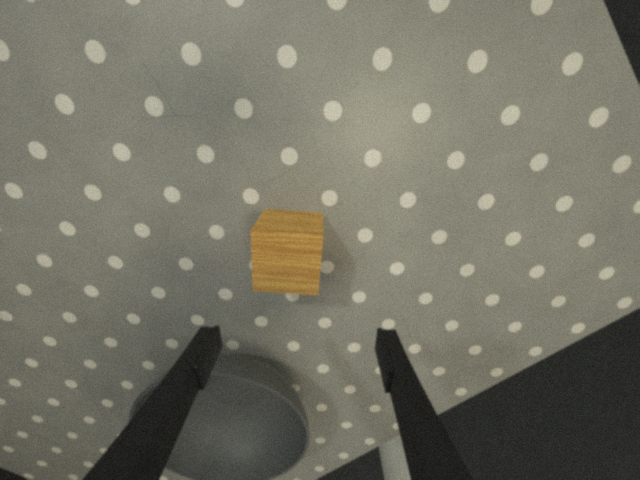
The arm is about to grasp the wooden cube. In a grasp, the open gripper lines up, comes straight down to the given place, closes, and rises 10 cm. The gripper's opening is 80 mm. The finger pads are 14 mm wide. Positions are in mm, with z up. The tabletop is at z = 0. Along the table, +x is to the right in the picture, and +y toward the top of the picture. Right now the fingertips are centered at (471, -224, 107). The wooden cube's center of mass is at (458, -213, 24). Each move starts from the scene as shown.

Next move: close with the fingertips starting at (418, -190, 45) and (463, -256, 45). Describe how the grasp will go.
It slips out as the fingers close.

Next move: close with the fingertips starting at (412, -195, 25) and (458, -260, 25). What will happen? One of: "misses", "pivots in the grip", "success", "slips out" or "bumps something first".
slips out

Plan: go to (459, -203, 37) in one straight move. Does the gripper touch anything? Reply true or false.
false

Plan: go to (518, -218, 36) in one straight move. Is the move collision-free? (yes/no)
no

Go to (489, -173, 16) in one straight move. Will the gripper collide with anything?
Yes

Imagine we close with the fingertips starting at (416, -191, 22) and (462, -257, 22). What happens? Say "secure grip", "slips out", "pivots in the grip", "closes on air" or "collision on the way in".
slips out
